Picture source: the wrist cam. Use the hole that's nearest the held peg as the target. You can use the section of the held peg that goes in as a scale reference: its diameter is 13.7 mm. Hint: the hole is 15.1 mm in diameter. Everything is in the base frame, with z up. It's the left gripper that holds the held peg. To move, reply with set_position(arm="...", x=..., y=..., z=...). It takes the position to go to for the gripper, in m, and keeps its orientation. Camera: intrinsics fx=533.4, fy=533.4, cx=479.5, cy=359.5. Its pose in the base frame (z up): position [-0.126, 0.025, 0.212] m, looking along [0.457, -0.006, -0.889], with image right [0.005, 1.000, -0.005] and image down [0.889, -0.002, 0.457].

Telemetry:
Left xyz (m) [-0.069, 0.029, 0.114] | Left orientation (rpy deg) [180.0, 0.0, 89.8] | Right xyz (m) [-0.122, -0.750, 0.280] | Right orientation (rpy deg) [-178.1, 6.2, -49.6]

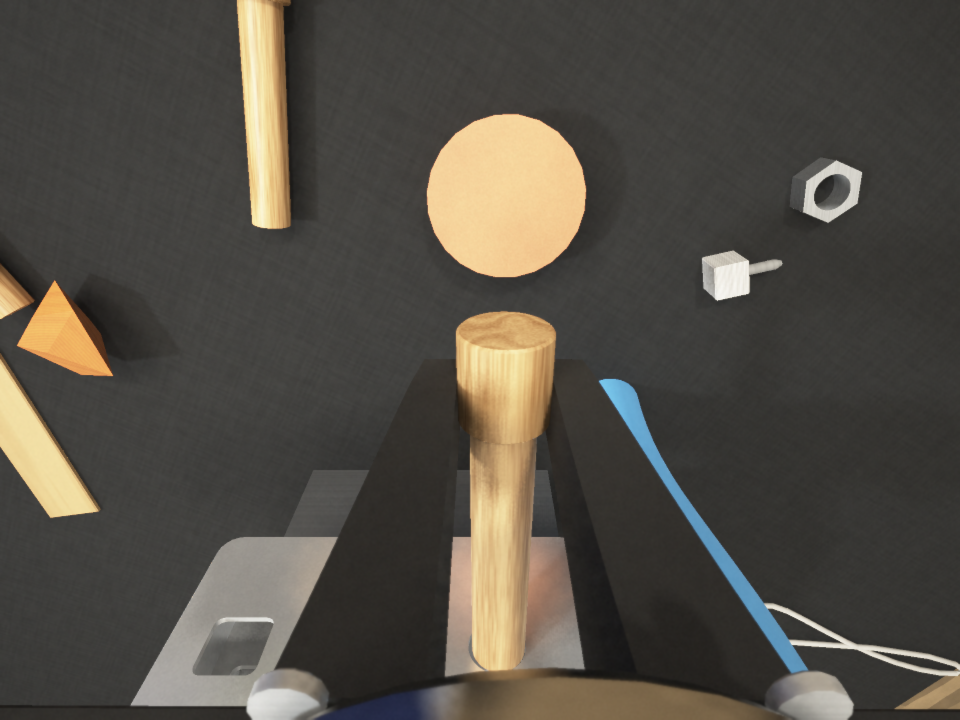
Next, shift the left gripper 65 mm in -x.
set_position(arm="left", x=-0.134, y=0.029, z=0.114)
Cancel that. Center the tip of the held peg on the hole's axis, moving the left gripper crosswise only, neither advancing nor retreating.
set_position(arm="left", x=-0.069, y=0.029, z=0.114)
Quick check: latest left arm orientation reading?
[180.0, 0.0, 89.8]
